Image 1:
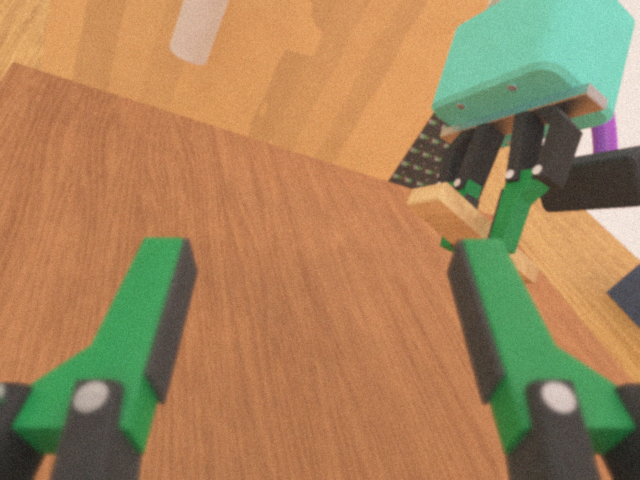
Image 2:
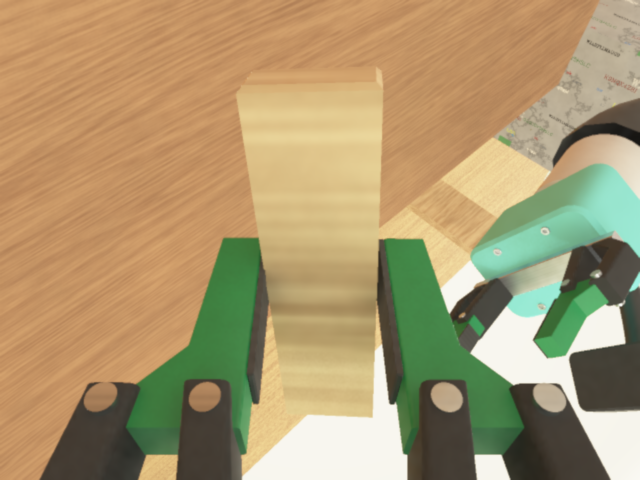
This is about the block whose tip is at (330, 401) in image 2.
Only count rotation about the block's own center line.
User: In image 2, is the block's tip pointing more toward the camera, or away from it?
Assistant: Away
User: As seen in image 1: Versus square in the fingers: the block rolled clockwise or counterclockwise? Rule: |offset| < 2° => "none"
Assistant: Counterclockwise
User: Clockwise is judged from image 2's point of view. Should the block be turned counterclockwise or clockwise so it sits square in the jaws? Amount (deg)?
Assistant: 5° counterclockwise
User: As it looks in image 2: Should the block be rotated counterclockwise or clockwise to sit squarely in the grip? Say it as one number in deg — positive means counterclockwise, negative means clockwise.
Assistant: 5
